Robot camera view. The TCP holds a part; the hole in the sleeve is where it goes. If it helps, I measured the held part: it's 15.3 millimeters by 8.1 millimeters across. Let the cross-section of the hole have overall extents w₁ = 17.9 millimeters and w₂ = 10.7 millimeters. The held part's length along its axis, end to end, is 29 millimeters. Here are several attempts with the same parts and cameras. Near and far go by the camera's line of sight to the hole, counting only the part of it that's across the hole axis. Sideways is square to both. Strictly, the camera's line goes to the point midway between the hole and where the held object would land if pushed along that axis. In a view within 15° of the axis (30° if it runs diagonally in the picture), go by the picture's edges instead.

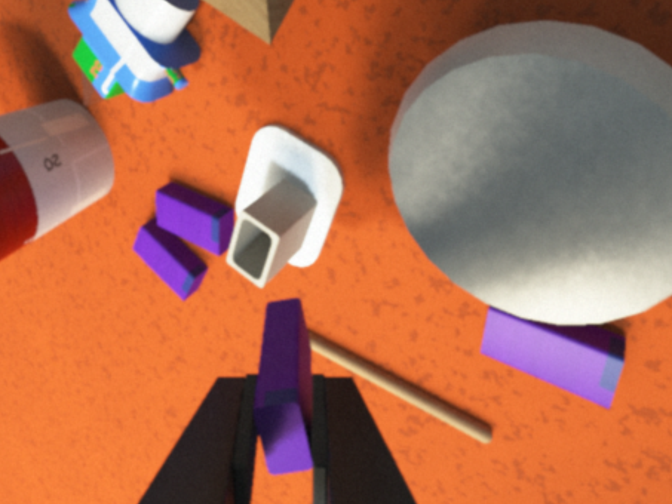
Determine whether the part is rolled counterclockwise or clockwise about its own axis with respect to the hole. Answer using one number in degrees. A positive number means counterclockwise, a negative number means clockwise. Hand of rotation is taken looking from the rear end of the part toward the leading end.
30

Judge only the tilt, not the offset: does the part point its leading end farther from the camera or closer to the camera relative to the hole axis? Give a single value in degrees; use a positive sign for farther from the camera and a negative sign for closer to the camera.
24
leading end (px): (289, 327)
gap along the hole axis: 17 mm

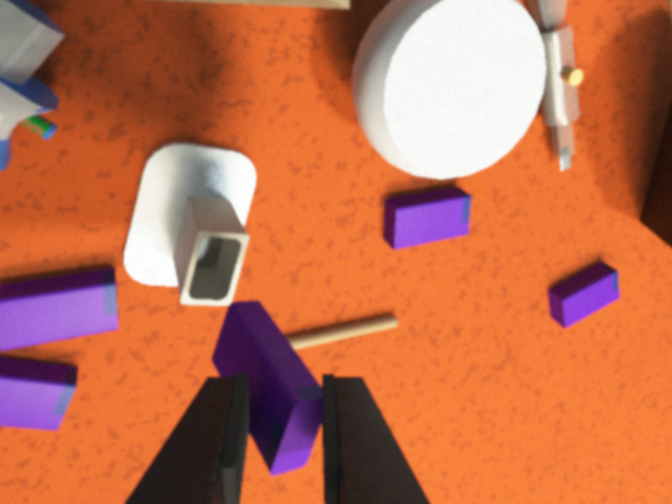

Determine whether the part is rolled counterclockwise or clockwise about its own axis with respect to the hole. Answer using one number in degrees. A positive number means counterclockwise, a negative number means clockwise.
-2

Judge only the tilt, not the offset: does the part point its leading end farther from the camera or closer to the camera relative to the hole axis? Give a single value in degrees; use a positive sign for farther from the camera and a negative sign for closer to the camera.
-7
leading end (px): (235, 330)
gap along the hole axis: 21 mm

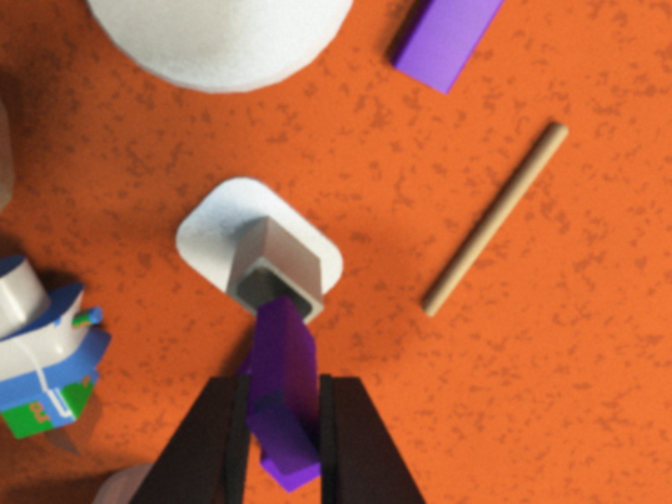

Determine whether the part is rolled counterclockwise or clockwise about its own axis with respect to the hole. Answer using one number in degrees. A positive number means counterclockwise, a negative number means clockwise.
-20

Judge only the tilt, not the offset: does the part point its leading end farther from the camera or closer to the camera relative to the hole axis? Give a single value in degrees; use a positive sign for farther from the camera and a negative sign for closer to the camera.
-1
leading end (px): (286, 326)
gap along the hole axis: 6 mm

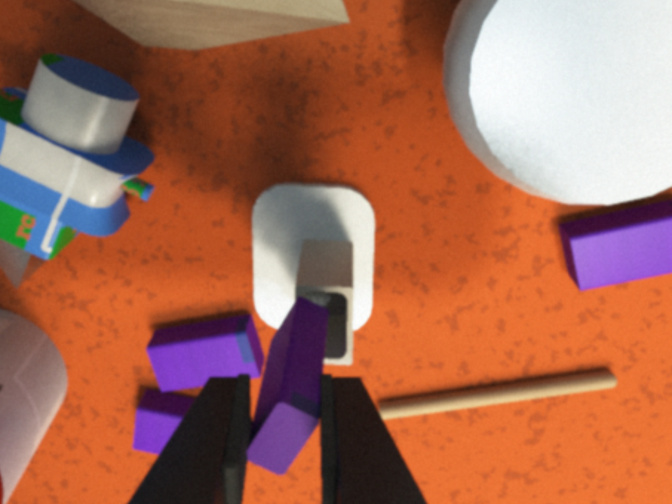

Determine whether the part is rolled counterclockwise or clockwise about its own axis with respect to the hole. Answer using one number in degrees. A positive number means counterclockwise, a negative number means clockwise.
-27

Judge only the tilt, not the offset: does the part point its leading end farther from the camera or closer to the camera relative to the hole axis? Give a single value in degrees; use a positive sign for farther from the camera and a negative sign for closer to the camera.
-2
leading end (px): (299, 327)
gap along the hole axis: 1 mm

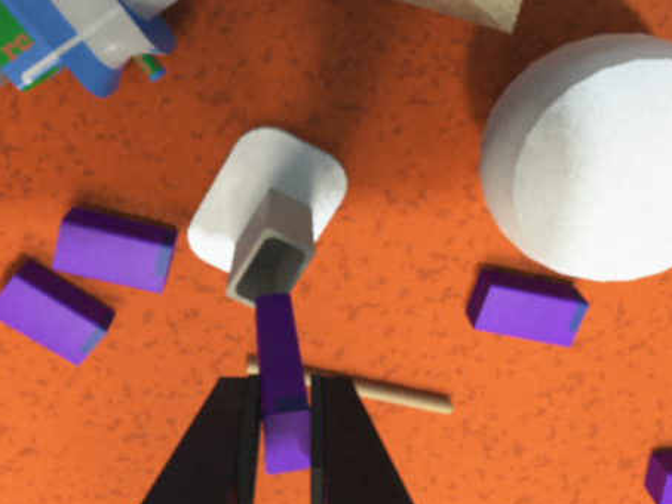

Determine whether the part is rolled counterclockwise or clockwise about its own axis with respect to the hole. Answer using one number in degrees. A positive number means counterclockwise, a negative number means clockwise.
30

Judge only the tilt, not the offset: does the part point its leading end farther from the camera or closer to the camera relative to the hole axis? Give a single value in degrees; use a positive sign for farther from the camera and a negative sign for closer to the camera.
-5
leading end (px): (273, 320)
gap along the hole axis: 6 mm

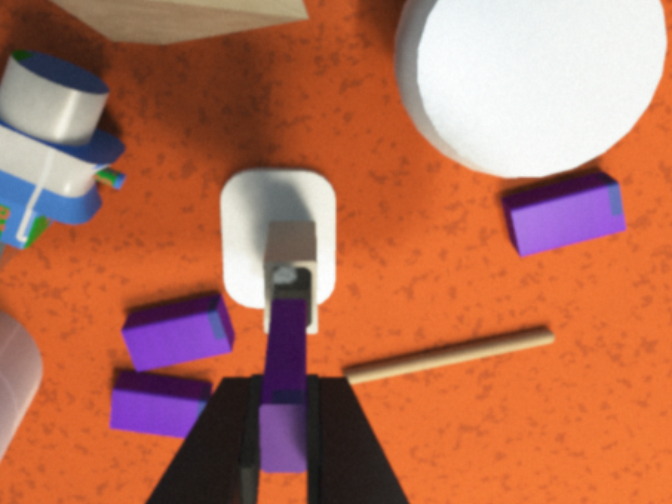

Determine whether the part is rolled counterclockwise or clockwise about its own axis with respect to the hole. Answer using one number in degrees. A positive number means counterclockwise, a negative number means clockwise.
0

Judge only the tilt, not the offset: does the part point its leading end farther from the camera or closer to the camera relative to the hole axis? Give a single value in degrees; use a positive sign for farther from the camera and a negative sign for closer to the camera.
0
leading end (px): (289, 327)
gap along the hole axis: 11 mm

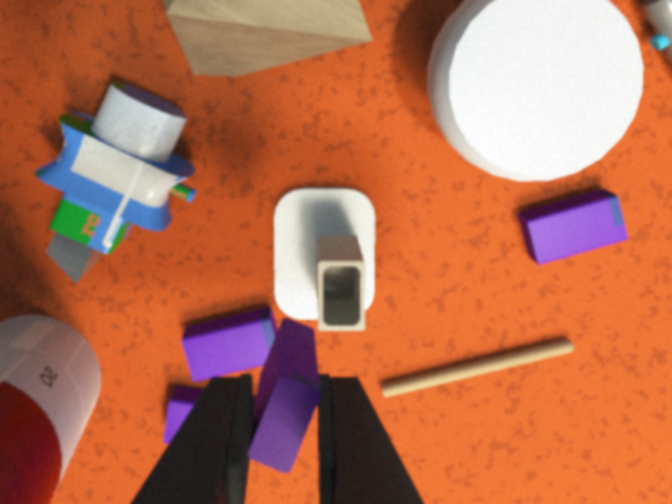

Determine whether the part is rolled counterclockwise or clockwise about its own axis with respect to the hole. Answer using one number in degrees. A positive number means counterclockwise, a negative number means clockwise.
-23

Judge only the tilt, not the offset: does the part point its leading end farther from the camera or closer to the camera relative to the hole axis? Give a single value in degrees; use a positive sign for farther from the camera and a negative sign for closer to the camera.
9
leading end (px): (287, 353)
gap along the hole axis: 28 mm

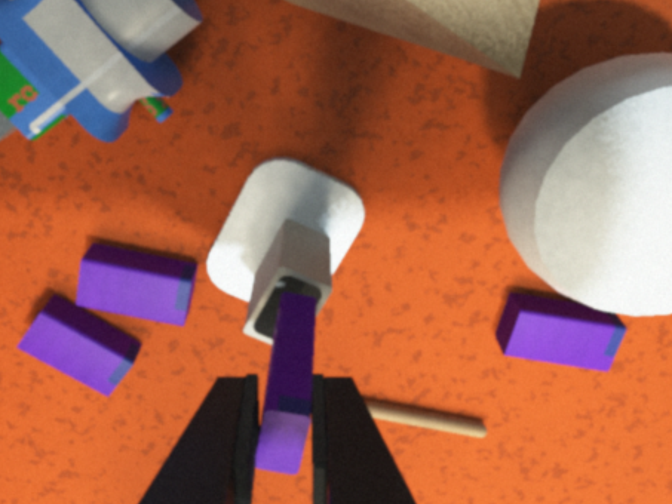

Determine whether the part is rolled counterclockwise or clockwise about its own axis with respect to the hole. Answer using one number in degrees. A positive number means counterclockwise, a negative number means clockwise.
17

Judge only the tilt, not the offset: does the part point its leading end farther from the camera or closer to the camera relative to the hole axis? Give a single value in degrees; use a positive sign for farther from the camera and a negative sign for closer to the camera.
-3
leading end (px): (294, 320)
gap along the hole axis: 1 mm
